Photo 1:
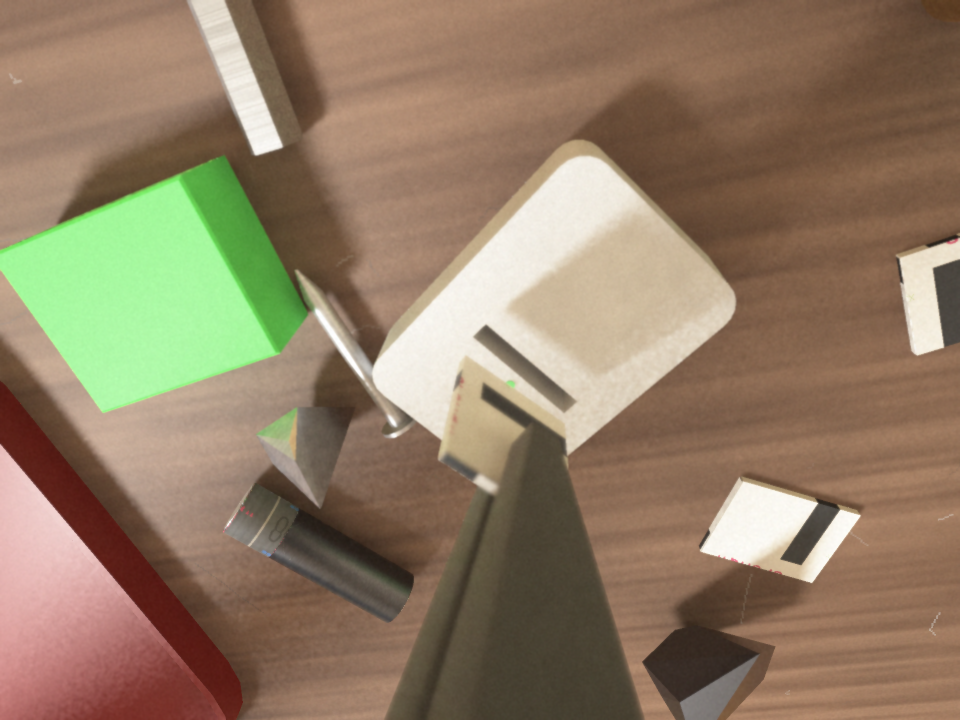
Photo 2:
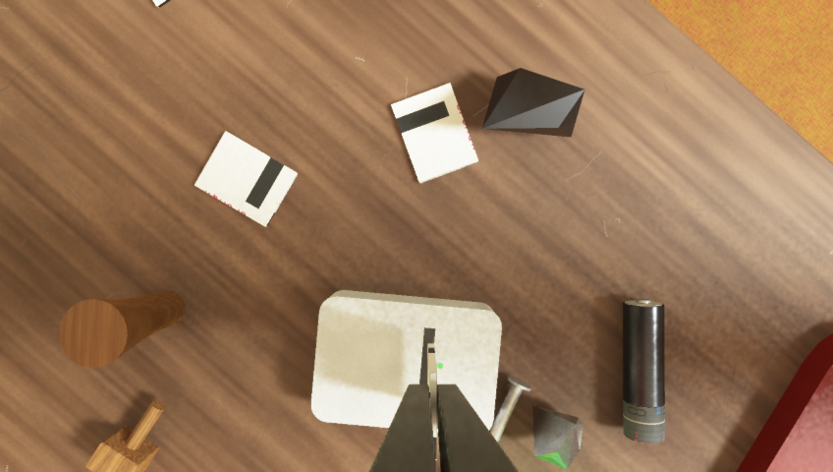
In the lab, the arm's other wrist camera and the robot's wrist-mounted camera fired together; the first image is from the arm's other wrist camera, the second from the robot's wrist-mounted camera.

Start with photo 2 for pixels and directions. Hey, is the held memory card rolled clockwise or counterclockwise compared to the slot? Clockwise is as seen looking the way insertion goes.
counterclockwise
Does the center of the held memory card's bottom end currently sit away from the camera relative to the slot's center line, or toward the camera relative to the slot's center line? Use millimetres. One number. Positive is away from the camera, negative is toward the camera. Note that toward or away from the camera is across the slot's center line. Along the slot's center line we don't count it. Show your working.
Photo 2: leading end at (431, 379), slot at (426, 364)
Photo 1: leading end at (512, 393), slot at (526, 369)
Let g be the gap along the axis, d the offset away from photo 2's camera, and s the offset to the right in photo 2
s ≈ 1.2 mm
In photo 2 it looks 4.8 mm out along the axis: 0.27 g + 0.96 d - 0.01 s = 4.8
In photo 1 it looks 4.5 mm out along the axis: 0.47 g - 0.5 d + 0.73 s = 4.5
Solving: g = 10.0 mm, d = 2.2 mm
Answer: 2.2
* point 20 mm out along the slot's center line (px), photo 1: (525, 421)
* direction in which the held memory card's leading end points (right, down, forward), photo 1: [0.07, -0.45, 0.89]
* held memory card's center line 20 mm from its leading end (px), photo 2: (432, 400)
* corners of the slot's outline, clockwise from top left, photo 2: (424, 327), (435, 328), (429, 401), (417, 400)
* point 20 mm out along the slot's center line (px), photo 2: (427, 382)
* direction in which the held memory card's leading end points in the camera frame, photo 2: [0.01, -0.02, 1.00]
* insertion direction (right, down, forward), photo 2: [0.01, -0.01, 1.00]
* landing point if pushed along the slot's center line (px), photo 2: (430, 370)
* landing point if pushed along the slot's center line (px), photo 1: (514, 368)
